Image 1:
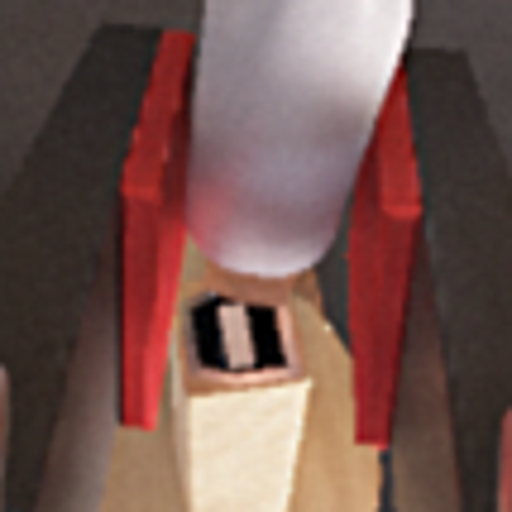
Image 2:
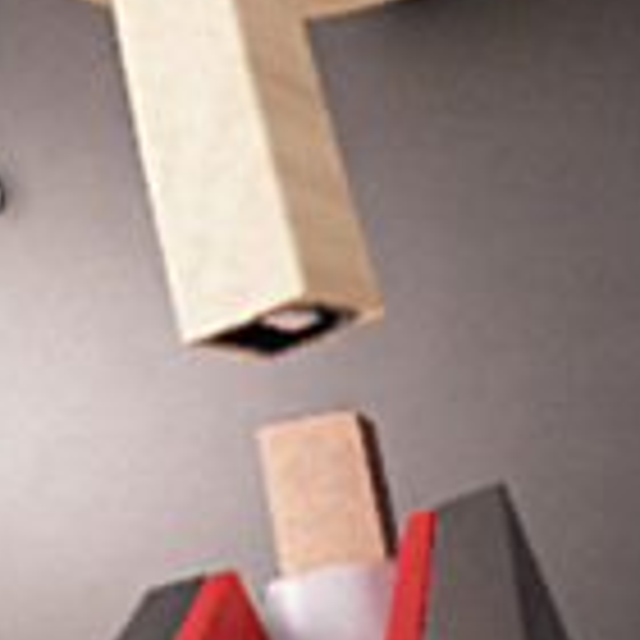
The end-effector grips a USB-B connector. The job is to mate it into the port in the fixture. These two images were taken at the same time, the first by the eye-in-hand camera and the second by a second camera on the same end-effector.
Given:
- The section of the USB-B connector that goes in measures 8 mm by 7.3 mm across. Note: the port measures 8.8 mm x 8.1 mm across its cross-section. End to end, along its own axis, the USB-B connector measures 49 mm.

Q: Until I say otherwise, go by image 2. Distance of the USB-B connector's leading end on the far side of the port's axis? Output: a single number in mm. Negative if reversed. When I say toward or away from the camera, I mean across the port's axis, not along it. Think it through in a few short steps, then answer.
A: Image 2: tip at (319, 425), port at (287, 328)
Image 1: tip at (247, 263), port at (237, 332)
Let g be the gap along the axis, d the offset away from image 2's camera, and s the offset to the right in image 2
s ≈ 0.5 mm
In image 2 it looks 7.9 mm out along the axis: 0.96 g + 0.28 d = 7.9
In image 1 it looks 6.3 mm out along the axis: 0.42 g + 0.87 d + 0.25 s = 6.3
Solving: g = 7.2 mm, d = 3.6 mm
Final answer: 3.6
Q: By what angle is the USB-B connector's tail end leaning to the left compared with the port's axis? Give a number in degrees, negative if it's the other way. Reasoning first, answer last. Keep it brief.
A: Tip at (319, 425)
10 mm back along its center line: (344, 550)
If it were straight, that would be at (354, 549)
The difference has a component of 10.5 px to the left
At about 13.43 px/mm, that's 10.5 / 13.43 = 0.8 mm
Its tail end leans asin(0.8 / 10) = 5° that way, so its tip points to the right
Final answer: 5
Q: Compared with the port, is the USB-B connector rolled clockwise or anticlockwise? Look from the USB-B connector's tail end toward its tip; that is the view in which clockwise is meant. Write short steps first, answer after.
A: Across its tip, its midline runs from (275, 436) to (364, 414)
Matched to the port, that would run from (280, 437) to (360, 412)
So it's rolled about 13° clockwise
Final answer: clockwise
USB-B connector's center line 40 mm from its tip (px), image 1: (304, 12)
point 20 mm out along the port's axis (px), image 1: (243, 228)
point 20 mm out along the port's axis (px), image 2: (358, 583)
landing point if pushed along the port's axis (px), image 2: (296, 340)
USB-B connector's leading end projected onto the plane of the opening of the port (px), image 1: (245, 297)
